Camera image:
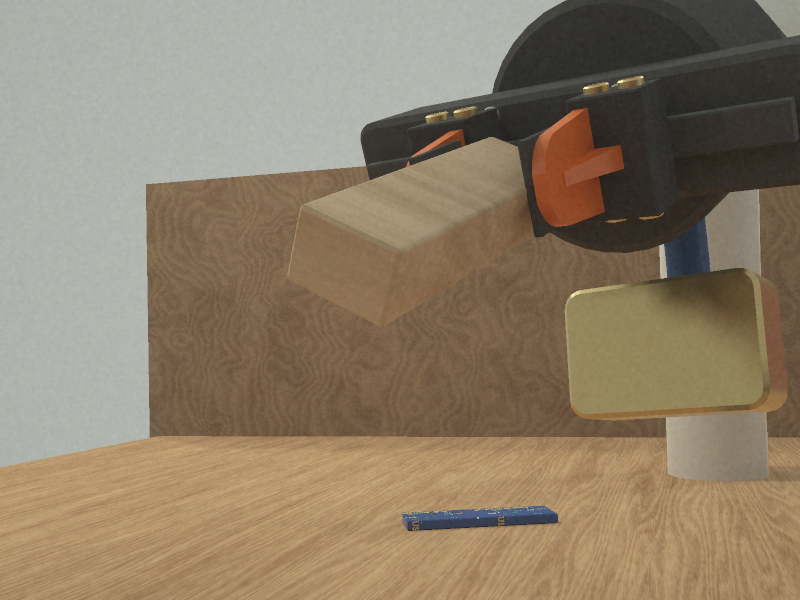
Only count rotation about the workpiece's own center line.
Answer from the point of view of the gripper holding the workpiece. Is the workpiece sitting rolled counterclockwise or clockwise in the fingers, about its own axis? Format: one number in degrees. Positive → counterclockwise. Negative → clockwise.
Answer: 28
